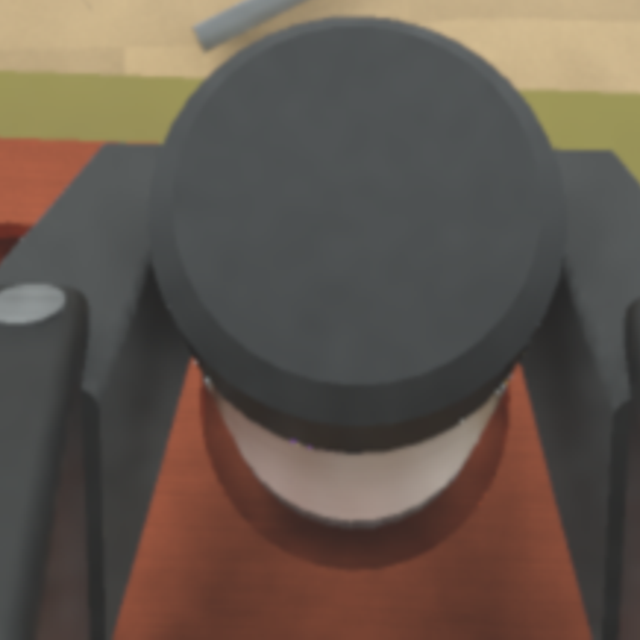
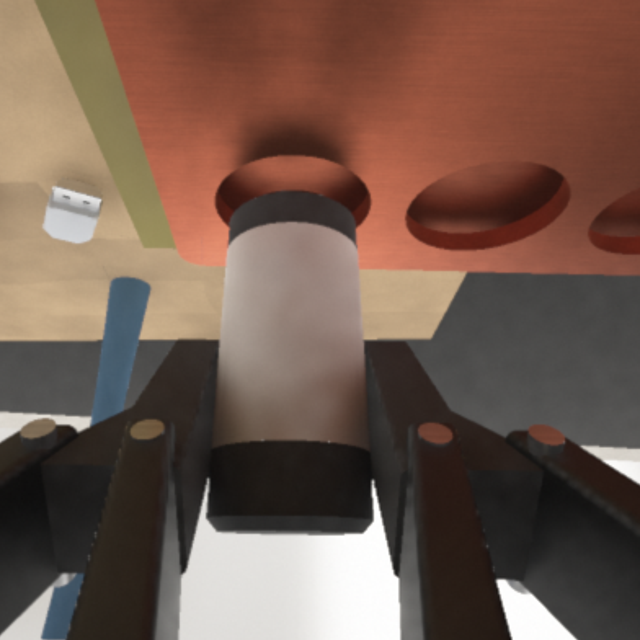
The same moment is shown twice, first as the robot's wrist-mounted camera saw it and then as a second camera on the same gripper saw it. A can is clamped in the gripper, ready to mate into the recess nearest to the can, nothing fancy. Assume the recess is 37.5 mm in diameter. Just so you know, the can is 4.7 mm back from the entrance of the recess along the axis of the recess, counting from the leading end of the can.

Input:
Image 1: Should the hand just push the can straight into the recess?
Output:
Yes. It's lined up and straight, so slide it straight in.
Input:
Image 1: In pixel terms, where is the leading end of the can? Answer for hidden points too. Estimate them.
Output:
(354, 386)
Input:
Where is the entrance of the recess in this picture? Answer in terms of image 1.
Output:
(354, 389)
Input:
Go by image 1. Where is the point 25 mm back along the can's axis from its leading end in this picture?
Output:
(355, 332)
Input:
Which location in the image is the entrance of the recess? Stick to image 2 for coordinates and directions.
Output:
(292, 207)
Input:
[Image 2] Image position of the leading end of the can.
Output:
(292, 222)
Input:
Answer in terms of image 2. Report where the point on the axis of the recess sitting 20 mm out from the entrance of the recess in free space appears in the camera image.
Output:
(291, 281)
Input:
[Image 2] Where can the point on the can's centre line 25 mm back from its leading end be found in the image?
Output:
(291, 321)
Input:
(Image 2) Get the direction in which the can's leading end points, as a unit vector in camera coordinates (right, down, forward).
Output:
[0.01, -0.87, 0.49]
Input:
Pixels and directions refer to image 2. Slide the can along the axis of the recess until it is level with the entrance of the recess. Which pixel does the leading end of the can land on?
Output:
(292, 206)
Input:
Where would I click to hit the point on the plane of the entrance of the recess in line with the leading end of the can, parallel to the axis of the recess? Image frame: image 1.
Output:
(354, 394)
